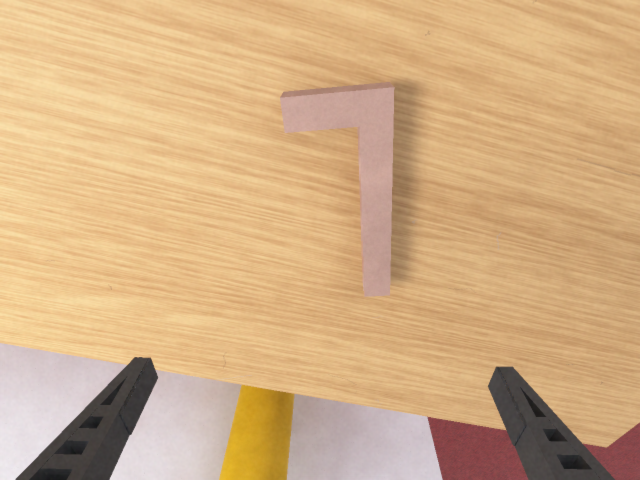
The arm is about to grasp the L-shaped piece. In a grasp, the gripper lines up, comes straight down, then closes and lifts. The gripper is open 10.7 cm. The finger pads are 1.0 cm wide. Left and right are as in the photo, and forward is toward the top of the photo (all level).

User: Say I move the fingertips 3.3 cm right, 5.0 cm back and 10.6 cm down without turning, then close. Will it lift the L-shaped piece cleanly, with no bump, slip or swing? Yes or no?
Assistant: Yes

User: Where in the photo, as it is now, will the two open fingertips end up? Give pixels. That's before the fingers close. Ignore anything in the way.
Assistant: (293, 281) and (459, 284)
